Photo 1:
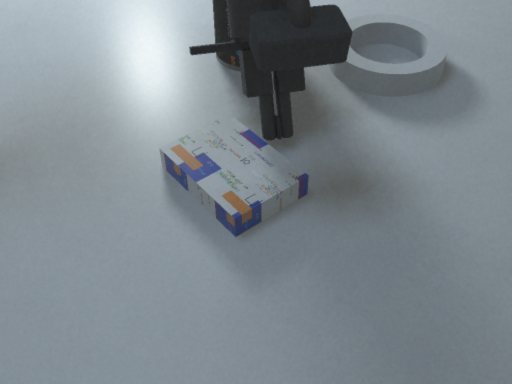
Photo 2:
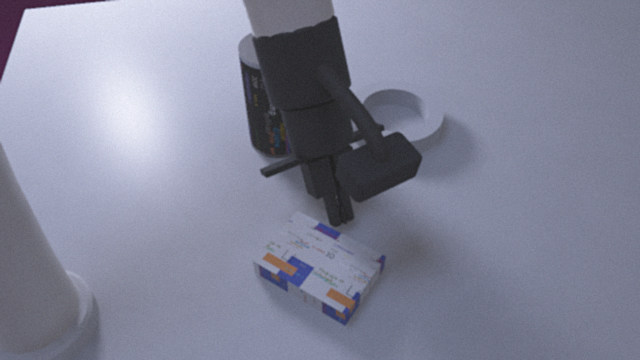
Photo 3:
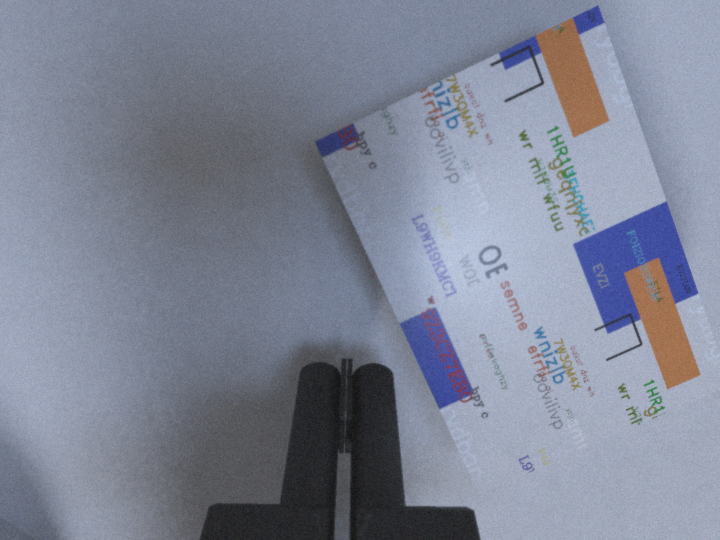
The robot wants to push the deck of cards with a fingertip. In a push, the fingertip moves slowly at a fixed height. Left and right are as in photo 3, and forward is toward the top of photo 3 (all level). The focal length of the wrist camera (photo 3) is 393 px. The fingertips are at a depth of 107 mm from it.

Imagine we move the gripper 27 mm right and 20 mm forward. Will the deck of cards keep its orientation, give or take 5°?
Yes.

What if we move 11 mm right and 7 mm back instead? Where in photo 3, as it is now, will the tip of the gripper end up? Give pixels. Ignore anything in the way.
(385, 398)

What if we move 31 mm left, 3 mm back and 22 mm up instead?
(201, 432)
